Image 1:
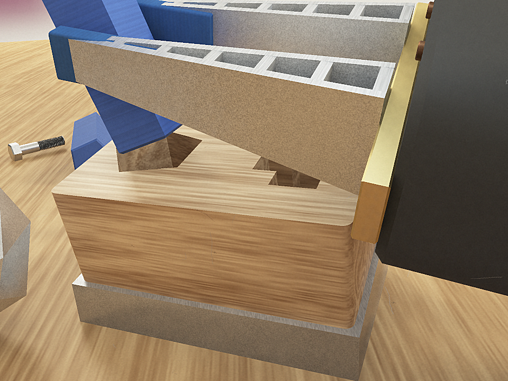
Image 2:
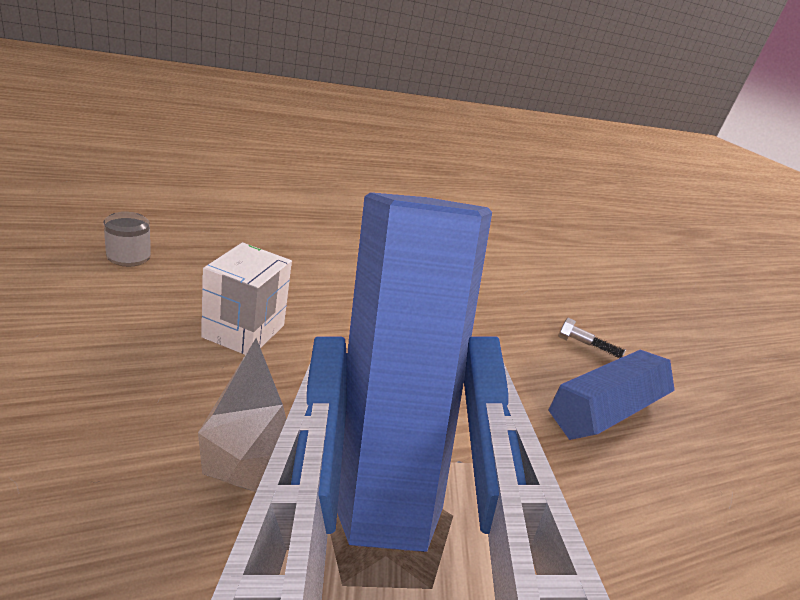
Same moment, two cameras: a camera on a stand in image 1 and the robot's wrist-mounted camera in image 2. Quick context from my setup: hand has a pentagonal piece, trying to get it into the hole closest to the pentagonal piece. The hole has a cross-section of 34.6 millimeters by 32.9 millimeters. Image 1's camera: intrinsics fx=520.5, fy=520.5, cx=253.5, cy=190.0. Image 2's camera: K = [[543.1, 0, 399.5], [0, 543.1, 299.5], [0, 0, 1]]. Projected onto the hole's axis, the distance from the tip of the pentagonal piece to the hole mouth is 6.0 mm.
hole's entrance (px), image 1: [156, 150]
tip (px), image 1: [151, 137]
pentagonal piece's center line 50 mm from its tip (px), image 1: [89, 5]
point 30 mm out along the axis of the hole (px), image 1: [138, 74]
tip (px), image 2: [387, 517]
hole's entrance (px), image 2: [388, 532]
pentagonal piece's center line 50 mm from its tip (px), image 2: [413, 331]
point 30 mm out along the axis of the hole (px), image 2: [393, 451]
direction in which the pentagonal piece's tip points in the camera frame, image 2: [-0.13, 0.96, 0.24]
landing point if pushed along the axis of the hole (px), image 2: [386, 532]
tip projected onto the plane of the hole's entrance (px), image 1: [155, 151]
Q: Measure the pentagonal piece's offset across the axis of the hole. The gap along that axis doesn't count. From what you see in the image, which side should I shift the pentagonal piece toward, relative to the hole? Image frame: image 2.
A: The right
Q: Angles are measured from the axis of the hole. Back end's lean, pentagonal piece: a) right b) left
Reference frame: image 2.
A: a
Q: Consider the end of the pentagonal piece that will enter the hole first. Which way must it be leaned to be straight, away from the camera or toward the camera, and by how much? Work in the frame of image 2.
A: Away from the camera, 18°
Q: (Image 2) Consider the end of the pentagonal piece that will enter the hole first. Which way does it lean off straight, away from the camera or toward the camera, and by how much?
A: Toward the camera, 18°
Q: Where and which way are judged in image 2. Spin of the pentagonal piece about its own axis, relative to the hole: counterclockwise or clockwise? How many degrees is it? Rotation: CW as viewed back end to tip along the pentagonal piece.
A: counterclockwise, 1°
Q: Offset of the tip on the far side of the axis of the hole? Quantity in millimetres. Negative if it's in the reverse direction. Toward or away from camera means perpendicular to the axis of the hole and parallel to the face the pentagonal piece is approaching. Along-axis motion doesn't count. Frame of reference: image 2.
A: 0
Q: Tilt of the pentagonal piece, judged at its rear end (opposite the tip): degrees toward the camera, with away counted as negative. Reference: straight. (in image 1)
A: -14°
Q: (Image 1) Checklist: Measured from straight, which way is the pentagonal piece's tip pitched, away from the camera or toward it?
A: The tip is pitched 14° toward the camera.
